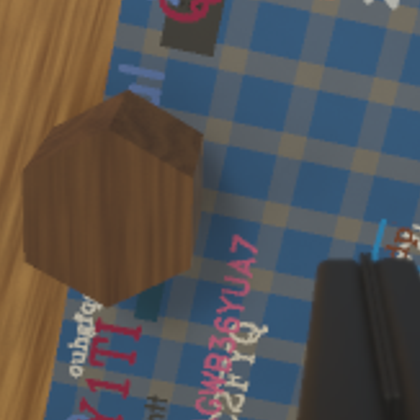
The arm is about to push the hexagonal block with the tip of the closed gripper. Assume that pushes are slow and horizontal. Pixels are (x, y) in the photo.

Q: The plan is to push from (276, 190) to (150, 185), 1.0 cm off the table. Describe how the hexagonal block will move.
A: It slides along with almost no turn.
